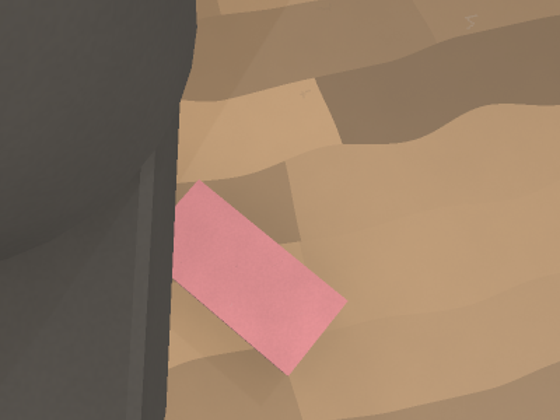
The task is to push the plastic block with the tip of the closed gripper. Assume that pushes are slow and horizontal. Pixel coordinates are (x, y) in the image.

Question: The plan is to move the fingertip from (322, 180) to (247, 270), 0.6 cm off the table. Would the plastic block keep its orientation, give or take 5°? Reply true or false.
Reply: true
